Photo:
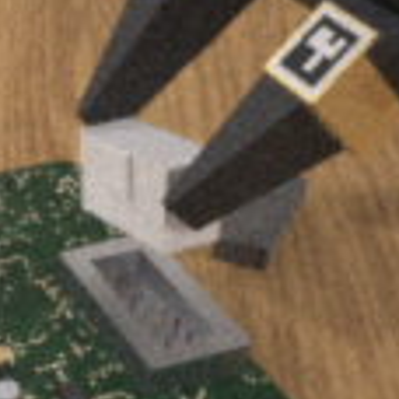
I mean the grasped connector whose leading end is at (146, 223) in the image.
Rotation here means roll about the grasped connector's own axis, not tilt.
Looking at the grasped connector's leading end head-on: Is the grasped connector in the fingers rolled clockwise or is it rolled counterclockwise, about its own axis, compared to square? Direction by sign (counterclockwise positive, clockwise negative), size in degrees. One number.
-3
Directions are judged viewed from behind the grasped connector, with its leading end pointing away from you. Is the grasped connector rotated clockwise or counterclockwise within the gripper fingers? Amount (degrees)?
counterclockwise, 3 degrees
